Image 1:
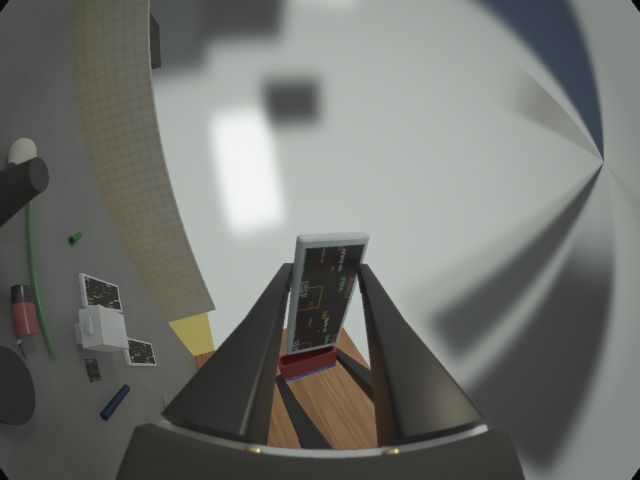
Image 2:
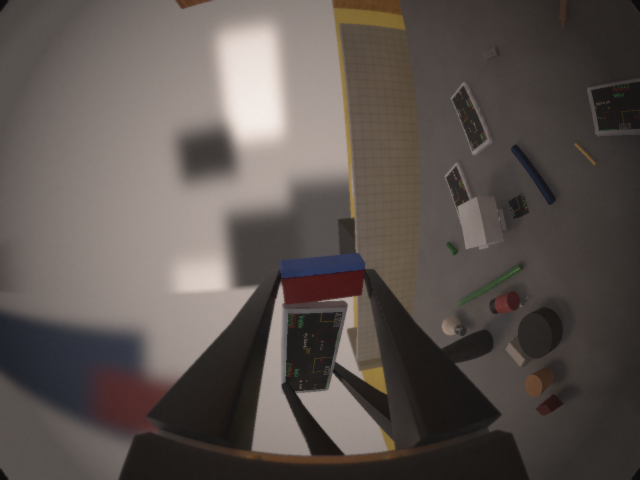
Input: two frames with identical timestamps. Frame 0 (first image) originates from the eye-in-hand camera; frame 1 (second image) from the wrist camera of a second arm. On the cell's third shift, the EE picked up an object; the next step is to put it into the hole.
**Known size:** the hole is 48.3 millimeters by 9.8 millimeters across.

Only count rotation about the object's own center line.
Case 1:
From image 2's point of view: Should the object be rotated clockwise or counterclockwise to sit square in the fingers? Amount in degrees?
23° counterclockwise

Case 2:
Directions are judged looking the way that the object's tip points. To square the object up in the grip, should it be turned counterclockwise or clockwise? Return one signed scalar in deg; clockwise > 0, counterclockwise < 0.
23

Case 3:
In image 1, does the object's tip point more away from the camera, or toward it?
away

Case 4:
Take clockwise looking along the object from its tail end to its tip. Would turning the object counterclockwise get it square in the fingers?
no

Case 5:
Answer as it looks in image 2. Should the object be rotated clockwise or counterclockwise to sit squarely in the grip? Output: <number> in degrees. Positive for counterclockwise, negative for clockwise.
23
